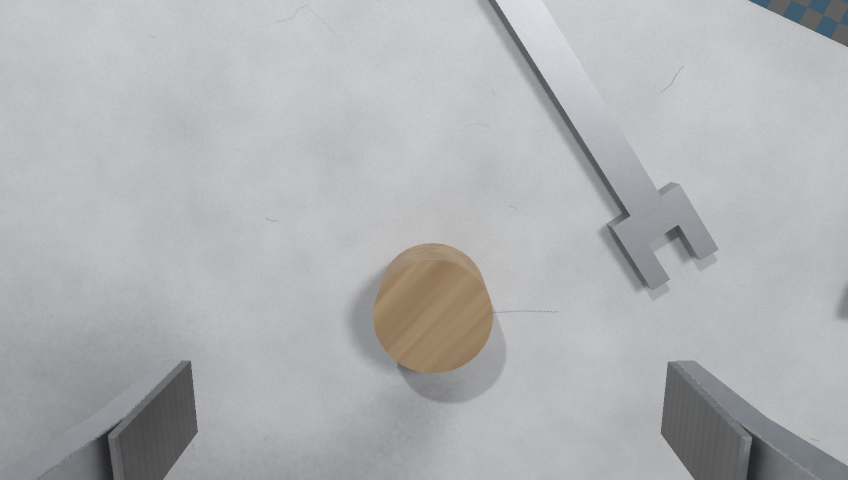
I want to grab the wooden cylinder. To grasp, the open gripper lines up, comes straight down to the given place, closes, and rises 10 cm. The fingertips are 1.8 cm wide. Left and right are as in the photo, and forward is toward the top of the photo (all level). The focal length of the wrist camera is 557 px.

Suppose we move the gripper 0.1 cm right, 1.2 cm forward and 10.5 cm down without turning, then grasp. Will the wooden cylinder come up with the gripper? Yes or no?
No
